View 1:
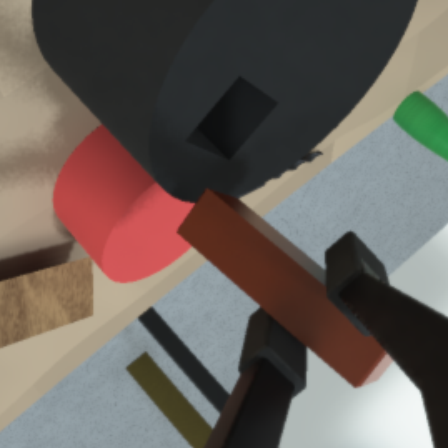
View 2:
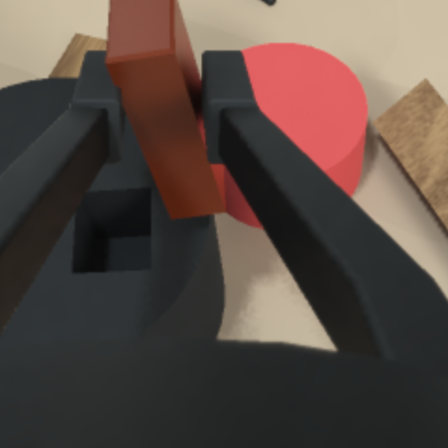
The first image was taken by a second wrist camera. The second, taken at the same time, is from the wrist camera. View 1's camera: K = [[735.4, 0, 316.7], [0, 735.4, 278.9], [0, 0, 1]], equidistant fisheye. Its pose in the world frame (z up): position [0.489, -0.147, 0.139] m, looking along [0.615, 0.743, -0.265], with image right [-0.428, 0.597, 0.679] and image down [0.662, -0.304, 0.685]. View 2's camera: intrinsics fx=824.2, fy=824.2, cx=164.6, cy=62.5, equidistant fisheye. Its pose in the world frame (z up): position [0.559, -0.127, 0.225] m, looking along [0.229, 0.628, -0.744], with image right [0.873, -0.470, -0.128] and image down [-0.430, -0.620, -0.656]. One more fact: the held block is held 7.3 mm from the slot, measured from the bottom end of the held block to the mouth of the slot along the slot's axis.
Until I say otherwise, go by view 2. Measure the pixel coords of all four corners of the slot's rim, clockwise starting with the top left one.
[76, 192], [151, 187], [150, 269], [71, 273]
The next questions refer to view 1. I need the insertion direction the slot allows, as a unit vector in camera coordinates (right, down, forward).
[-0.68, -0.68, 0.26]
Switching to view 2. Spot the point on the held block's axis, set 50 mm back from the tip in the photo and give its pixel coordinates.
[147, 42]
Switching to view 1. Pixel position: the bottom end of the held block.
[206, 213]
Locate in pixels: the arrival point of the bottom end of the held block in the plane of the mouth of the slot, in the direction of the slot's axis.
[187, 193]
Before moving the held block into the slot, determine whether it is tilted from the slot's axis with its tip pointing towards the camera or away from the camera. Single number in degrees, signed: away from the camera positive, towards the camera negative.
1
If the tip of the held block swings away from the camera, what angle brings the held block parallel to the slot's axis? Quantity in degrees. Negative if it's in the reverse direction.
-1
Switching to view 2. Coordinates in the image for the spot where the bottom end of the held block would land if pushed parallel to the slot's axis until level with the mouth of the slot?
[201, 203]
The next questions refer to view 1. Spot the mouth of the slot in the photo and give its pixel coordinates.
[234, 120]
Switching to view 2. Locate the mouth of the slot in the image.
[112, 229]
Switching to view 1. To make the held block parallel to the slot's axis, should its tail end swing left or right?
Left
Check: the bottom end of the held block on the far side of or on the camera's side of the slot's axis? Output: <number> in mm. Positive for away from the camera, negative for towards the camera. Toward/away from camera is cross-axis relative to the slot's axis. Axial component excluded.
9.6
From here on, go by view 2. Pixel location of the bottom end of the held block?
[198, 187]
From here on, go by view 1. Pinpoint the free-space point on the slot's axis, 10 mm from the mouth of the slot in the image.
[262, 147]
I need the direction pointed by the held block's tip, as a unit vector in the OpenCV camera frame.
[-0.74, -0.61, 0.28]
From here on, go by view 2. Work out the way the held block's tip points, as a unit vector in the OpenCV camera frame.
[0.22, 0.65, 0.73]
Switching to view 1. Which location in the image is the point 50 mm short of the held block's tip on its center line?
[365, 347]
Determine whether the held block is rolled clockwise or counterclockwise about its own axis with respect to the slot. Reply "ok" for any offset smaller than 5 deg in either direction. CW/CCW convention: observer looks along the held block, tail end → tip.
ok
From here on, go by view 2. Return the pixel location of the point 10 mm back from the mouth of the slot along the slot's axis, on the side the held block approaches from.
[104, 208]
